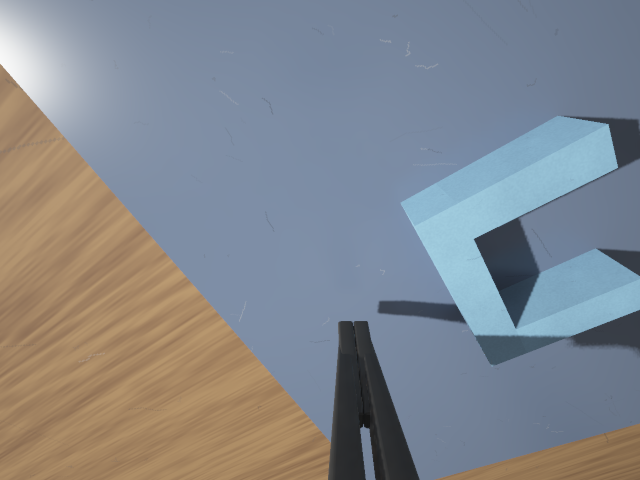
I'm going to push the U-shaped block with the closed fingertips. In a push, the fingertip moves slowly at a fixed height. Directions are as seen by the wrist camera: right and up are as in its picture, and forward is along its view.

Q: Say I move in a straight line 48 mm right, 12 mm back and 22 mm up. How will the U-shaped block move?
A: It slides along with almost no turn.
